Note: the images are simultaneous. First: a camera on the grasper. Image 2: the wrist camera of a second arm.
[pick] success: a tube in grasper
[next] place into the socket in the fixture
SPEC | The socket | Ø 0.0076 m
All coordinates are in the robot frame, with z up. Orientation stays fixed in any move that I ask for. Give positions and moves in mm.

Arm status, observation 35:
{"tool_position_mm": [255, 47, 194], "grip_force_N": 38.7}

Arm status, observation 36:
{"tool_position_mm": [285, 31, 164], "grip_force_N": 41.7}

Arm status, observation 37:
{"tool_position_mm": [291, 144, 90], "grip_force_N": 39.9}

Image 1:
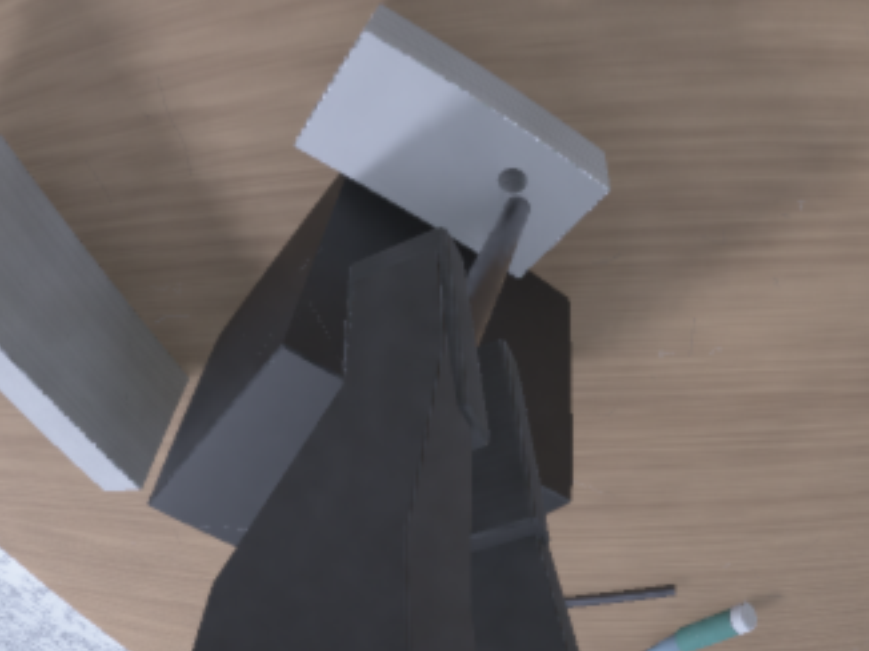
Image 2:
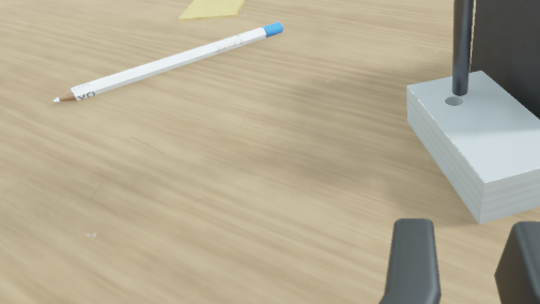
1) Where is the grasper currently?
[291, 144, 90]
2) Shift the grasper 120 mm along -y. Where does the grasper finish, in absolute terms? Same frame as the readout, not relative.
[291, 24, 90]
